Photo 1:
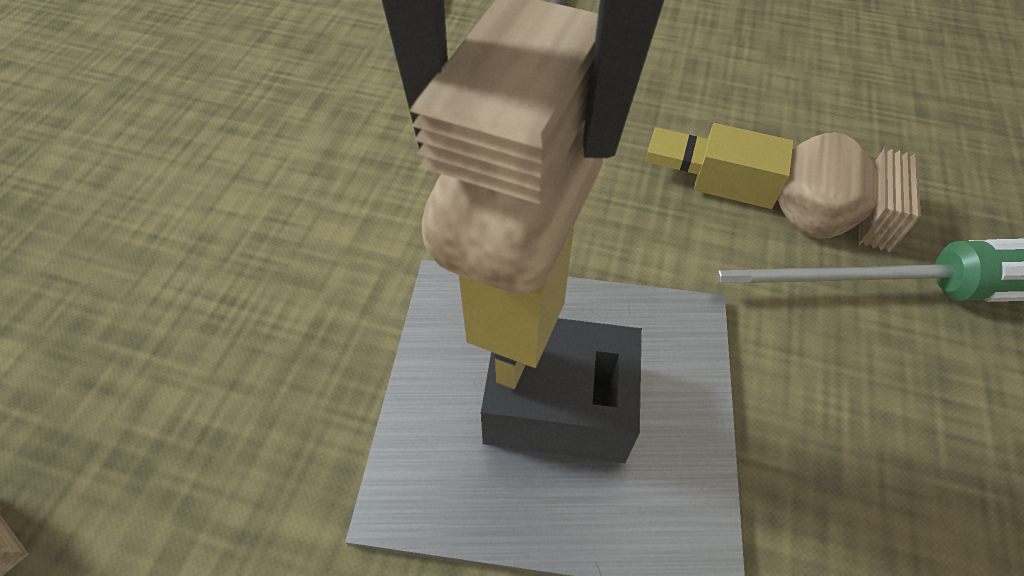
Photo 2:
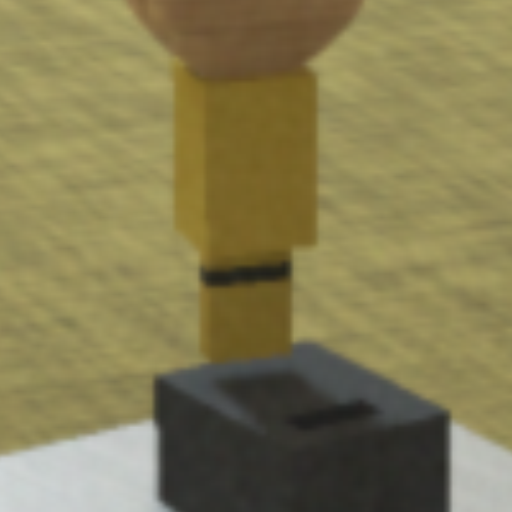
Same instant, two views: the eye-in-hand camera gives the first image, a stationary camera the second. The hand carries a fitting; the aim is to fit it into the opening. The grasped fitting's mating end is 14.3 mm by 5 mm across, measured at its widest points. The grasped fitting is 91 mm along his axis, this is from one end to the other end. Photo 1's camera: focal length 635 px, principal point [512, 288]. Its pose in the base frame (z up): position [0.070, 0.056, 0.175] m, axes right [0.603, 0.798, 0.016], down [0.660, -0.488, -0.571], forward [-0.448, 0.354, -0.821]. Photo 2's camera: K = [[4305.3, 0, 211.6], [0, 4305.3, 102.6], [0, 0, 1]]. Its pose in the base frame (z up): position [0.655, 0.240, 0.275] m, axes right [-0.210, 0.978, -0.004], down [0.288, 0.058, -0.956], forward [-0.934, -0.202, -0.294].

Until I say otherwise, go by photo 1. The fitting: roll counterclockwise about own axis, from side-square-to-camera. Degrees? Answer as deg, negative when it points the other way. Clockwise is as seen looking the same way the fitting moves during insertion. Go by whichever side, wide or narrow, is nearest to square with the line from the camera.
-22.0
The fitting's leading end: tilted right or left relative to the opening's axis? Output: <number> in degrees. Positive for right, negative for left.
1.0
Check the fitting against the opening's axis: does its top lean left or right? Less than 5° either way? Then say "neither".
neither
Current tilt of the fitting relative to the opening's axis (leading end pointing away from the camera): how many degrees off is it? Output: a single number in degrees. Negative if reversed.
-0.3
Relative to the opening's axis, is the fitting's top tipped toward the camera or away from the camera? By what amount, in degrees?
0.3° away
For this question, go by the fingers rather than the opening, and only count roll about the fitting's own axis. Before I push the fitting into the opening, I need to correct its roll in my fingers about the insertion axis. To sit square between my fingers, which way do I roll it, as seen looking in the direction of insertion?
Counterclockwise
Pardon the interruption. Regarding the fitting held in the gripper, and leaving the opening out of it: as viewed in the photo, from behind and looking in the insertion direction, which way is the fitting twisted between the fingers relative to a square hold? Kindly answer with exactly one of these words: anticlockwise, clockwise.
clockwise
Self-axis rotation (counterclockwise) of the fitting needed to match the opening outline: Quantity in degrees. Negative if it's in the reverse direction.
15.2
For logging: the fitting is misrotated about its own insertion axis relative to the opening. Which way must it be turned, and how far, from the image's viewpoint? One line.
counterclockwise 15.2 degrees
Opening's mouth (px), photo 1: [606, 378]
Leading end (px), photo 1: [516, 364]
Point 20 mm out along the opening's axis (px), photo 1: [617, 339]
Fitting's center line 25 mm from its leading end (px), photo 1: [516, 311]
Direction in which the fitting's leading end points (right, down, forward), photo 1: [0.00, 0.58, 0.82]
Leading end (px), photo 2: [246, 355]
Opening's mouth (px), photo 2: [332, 415]
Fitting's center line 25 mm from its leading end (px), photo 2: [245, 208]
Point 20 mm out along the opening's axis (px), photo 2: [333, 296]
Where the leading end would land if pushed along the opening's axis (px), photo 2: [246, 372]
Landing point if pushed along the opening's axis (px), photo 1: [515, 369]
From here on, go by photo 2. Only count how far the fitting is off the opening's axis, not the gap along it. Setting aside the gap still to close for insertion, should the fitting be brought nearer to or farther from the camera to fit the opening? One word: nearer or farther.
nearer
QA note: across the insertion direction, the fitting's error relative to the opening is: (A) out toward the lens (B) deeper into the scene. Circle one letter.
B
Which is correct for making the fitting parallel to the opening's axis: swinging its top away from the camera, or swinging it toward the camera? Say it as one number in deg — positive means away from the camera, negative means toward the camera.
-1.0
